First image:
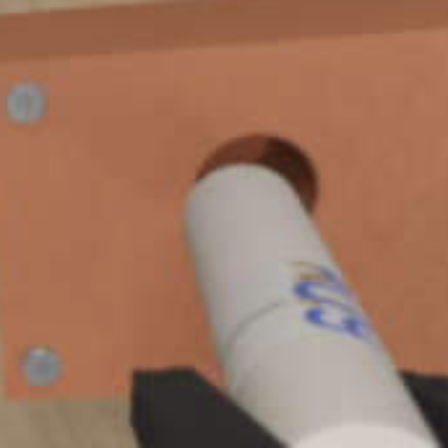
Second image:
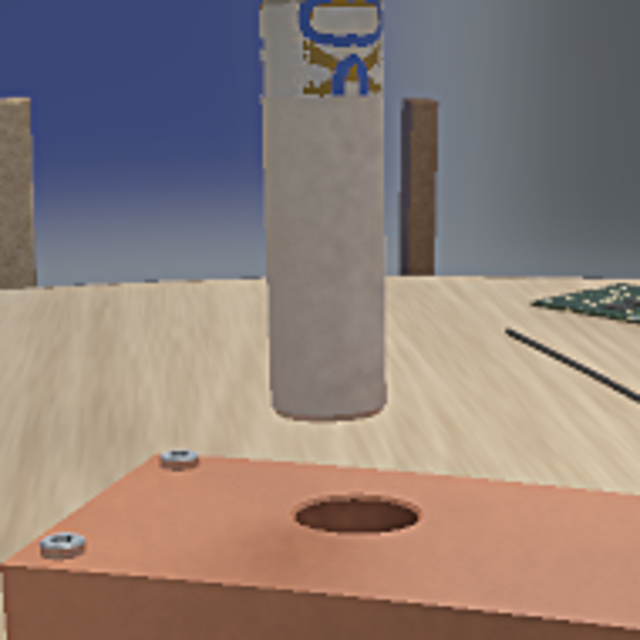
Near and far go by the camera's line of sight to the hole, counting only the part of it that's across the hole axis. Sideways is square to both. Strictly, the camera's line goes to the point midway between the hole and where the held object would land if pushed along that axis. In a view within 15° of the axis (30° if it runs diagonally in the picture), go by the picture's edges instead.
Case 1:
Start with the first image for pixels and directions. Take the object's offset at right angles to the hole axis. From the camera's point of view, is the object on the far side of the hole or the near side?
The near side
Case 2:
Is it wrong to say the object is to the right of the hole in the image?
Yes
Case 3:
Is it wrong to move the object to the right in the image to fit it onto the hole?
No
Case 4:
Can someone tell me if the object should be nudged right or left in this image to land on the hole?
It should be nudged right.
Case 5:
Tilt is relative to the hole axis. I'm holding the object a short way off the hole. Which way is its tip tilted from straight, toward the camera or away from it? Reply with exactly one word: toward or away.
away
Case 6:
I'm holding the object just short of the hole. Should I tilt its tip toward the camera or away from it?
Toward the camera.
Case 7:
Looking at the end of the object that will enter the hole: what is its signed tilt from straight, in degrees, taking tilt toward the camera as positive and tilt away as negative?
-2°
